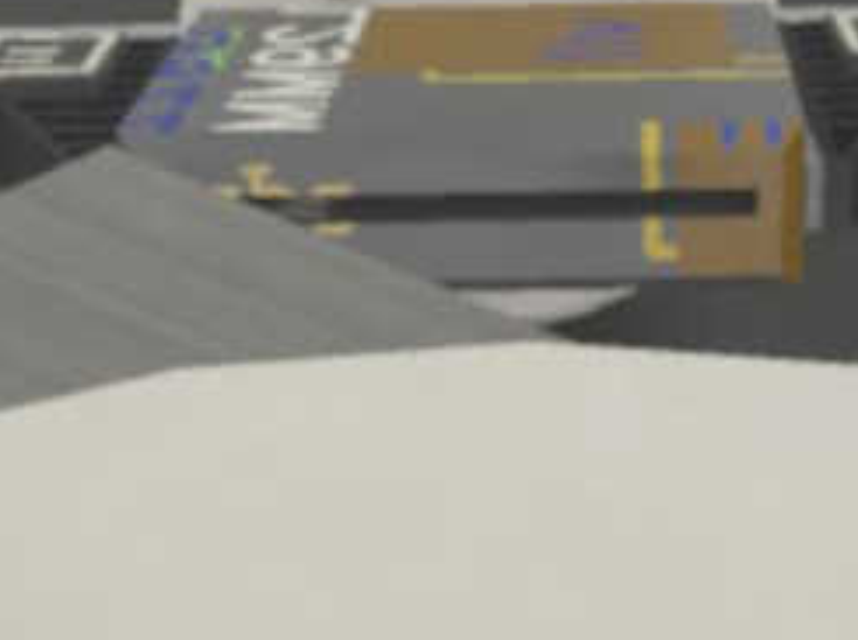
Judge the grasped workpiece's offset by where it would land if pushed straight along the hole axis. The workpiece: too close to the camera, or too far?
Too close
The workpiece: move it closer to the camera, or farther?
Farther
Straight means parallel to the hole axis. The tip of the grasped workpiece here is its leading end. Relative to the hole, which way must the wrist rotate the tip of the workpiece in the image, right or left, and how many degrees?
Right, 2 degrees
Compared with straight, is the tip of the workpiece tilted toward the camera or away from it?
The tip is tilted 17° away from the camera.
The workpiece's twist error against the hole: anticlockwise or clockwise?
The twist error is clockwise.
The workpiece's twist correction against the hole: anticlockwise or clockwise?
The twist correction is anticlockwise.
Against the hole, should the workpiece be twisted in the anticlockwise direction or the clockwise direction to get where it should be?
anticlockwise
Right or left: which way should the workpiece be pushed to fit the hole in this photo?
It should be pushed to the right.
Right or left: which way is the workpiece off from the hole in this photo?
It's off to the left.
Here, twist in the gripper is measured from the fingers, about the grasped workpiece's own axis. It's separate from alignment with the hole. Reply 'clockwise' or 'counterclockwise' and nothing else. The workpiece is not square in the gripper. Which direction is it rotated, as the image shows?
clockwise
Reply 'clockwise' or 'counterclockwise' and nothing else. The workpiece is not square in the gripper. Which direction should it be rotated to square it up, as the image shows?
counterclockwise
